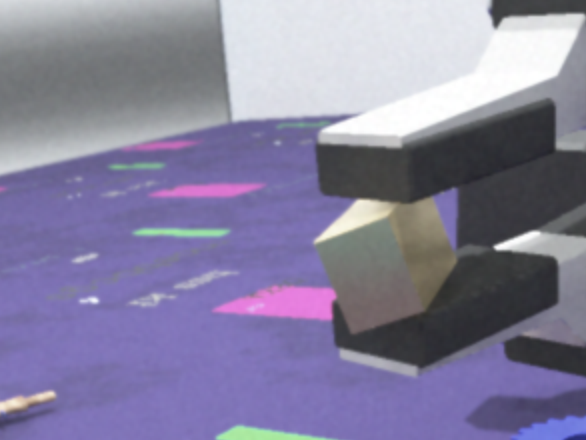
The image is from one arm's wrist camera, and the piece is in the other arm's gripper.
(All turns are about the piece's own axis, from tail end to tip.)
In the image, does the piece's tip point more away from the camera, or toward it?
Toward
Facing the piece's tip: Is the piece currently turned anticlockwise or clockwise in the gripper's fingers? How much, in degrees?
17 degrees anticlockwise
